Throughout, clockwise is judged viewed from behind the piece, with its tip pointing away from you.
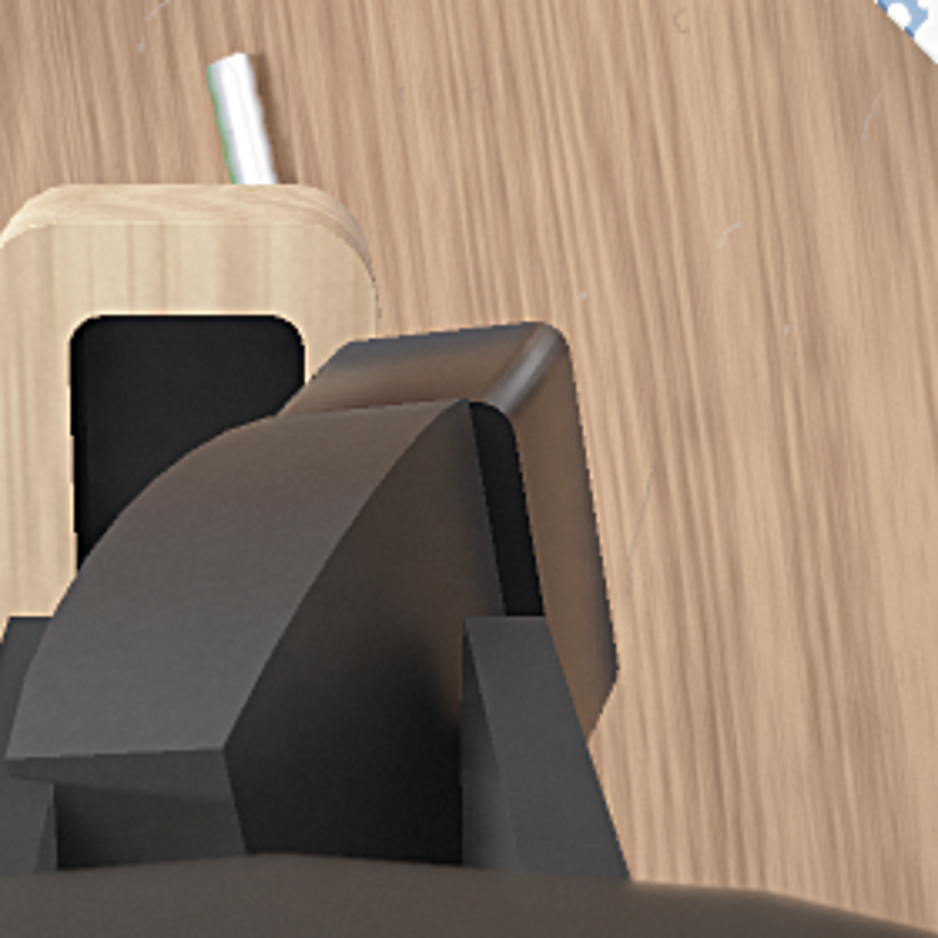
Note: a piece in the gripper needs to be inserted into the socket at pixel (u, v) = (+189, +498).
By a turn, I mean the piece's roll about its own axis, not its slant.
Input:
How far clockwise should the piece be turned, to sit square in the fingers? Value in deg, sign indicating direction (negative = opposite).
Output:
12
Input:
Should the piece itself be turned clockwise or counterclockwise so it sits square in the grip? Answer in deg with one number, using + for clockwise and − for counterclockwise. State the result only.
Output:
12
